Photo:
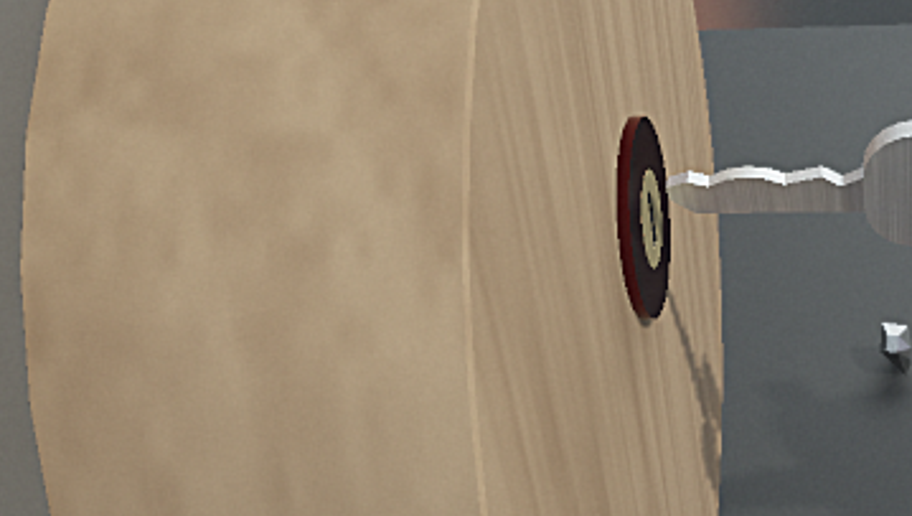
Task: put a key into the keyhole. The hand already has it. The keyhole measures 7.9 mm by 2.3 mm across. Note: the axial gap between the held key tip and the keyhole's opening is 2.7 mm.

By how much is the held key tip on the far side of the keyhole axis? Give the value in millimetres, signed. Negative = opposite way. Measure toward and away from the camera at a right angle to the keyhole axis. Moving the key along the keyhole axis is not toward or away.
-1.6

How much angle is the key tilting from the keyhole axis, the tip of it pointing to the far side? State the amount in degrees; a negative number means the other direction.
3

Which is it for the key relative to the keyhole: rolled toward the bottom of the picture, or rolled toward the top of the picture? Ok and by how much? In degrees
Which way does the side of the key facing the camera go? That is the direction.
down, 22°

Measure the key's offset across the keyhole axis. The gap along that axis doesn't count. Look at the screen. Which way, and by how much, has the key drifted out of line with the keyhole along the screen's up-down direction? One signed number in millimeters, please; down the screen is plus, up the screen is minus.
-4.2 mm

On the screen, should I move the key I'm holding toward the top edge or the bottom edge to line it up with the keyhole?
bottom

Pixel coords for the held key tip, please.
(668, 188)

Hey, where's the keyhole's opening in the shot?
(651, 218)

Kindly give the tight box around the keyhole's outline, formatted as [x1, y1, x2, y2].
[647, 189, 656, 248]

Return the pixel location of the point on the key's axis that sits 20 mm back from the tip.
(815, 187)

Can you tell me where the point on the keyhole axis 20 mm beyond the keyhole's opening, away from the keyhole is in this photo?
(797, 217)

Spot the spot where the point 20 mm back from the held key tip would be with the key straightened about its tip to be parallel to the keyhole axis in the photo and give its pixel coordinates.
(815, 187)

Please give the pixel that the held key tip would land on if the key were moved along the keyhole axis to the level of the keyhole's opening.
(648, 188)

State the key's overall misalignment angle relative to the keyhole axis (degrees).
3°
